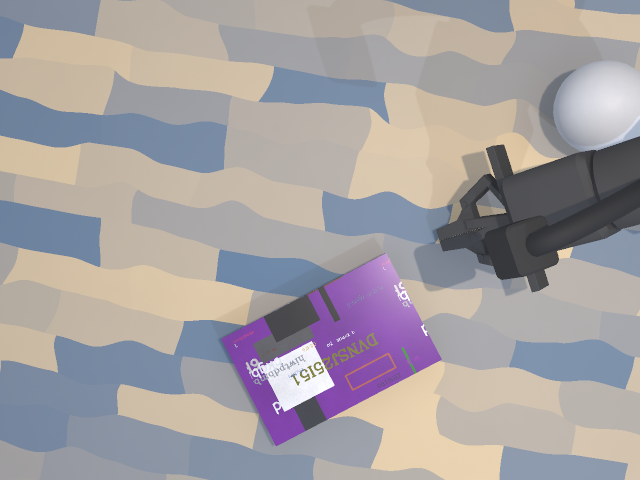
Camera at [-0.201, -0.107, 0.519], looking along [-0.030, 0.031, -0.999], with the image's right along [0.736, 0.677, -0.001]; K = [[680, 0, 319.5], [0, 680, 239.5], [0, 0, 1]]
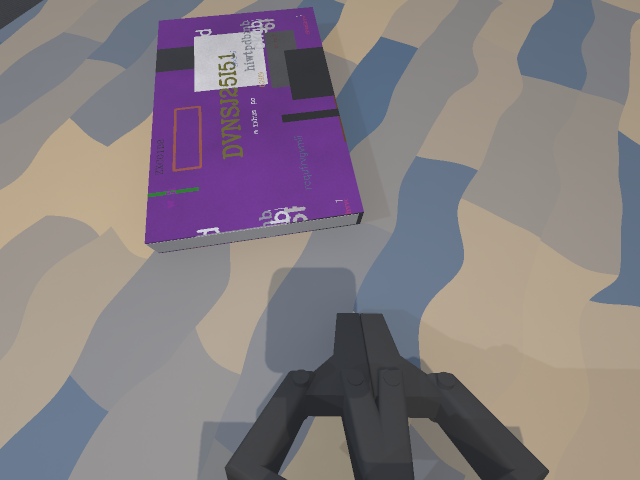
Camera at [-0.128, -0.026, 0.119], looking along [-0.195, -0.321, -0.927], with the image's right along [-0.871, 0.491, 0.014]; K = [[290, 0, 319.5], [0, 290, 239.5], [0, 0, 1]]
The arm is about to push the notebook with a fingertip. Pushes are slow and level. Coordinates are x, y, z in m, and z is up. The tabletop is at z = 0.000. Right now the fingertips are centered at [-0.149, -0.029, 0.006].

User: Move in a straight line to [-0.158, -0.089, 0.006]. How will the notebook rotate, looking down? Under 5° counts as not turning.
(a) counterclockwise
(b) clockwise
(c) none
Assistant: c

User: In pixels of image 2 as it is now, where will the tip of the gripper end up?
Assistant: [304, 192]
